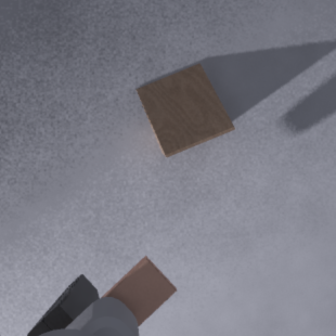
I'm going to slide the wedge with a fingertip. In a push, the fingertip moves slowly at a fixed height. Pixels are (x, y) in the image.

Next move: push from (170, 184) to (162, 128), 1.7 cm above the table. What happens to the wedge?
It slides, and turns clockwise by about 40° (seen from above).
